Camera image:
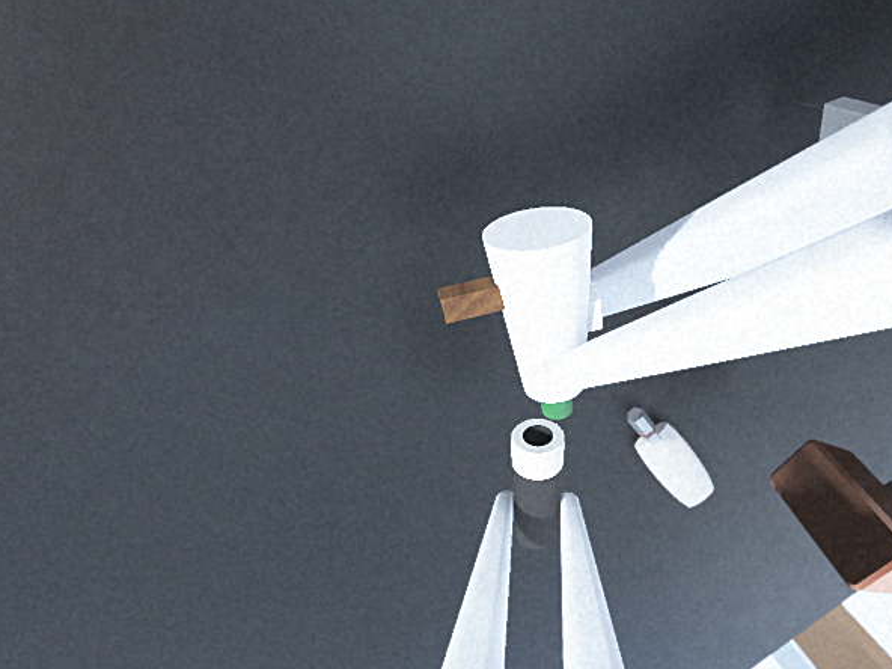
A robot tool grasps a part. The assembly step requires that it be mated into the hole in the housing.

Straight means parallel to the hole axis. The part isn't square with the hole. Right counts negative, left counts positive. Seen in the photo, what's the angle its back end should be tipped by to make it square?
-7°

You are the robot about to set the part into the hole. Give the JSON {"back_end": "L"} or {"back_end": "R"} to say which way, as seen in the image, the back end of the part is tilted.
{"back_end": "L"}

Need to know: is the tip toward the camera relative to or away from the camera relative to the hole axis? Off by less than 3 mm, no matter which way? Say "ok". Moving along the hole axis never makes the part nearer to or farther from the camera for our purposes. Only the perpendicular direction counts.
ok

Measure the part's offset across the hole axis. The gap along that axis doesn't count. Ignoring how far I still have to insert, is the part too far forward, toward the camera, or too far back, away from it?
It's too far forward.

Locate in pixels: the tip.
(557, 409)

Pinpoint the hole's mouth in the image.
(537, 435)

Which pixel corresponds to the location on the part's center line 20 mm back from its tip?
(547, 326)

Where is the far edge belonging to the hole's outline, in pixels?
(538, 424)

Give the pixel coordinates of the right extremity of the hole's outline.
(553, 435)

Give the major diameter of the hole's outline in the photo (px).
31 px

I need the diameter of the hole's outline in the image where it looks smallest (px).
21 px

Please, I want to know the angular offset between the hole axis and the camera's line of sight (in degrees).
46 degrees

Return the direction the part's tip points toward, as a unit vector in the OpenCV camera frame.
[0.13, 0.75, 0.65]

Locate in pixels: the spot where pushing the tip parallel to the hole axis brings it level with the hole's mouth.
(556, 440)

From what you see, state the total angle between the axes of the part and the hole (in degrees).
7 degrees
